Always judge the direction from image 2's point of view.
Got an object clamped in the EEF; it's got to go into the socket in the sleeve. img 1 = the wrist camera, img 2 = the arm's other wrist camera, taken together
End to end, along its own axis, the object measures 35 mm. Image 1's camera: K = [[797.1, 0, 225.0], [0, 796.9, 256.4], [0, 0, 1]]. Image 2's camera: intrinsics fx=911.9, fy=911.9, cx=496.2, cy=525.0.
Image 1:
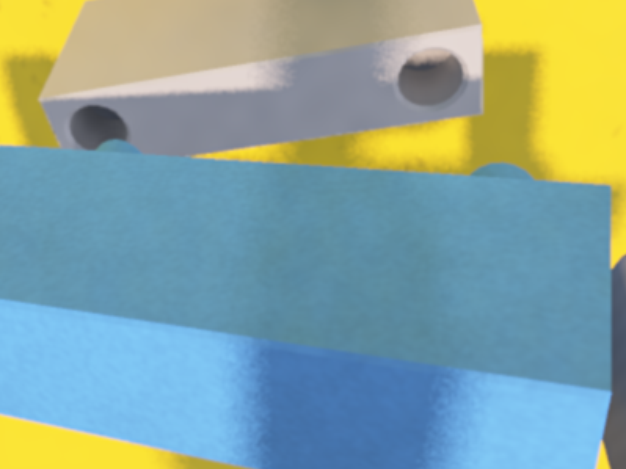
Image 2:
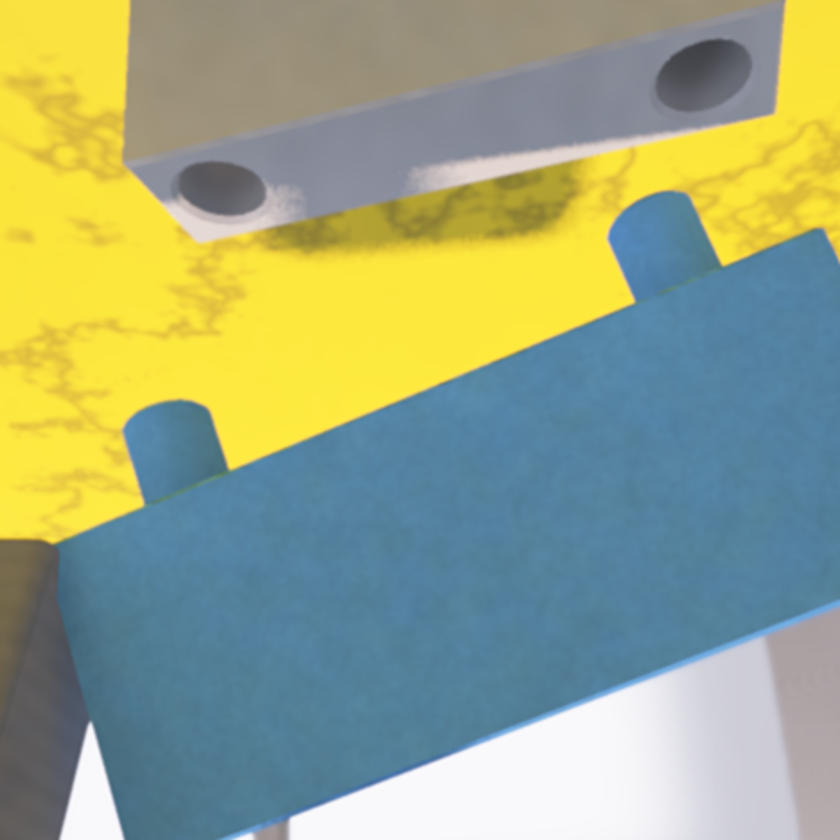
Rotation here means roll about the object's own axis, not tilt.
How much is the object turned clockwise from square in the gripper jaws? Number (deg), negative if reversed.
-6
